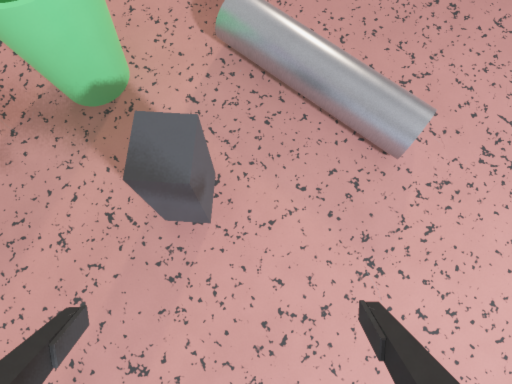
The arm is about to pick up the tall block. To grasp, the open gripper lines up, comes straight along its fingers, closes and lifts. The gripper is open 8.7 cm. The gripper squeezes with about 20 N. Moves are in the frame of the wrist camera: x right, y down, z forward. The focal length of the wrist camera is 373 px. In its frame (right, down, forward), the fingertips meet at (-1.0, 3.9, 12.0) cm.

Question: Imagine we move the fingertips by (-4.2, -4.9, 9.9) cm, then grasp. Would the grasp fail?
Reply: No.

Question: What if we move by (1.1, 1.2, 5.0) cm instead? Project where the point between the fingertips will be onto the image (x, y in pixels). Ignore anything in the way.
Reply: (258, 303)

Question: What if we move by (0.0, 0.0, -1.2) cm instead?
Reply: (220, 325)
